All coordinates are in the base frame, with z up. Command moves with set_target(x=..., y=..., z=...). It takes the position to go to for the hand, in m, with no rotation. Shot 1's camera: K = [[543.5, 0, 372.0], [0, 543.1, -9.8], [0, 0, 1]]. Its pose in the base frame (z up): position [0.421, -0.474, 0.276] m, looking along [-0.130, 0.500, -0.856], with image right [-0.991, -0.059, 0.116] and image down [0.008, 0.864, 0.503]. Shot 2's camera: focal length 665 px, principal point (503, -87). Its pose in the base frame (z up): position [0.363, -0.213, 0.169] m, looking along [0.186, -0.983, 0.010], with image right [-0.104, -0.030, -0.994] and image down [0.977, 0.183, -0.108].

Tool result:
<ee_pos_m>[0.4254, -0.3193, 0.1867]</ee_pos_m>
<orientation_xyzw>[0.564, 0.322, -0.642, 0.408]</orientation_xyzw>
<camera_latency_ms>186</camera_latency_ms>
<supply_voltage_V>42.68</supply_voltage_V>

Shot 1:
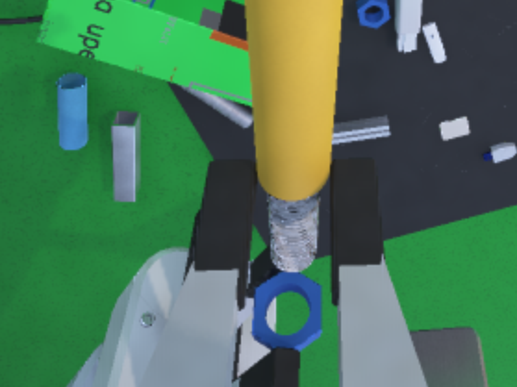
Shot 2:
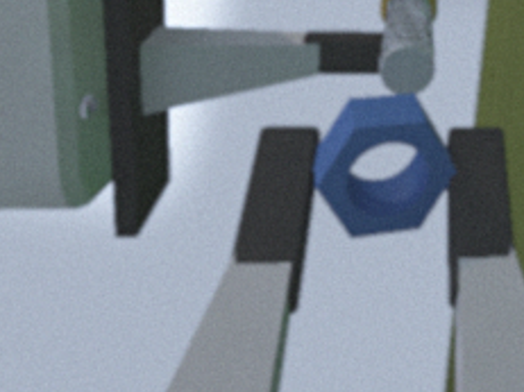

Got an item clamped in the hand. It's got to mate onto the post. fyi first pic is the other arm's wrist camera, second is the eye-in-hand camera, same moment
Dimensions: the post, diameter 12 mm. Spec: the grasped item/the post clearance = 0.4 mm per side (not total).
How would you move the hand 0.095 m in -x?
set_target(x=0.3304, y=-0.3193, z=0.1867)

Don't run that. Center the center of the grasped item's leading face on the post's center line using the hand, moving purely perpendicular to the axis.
set_target(x=0.4237, y=-0.3199, z=0.1825)
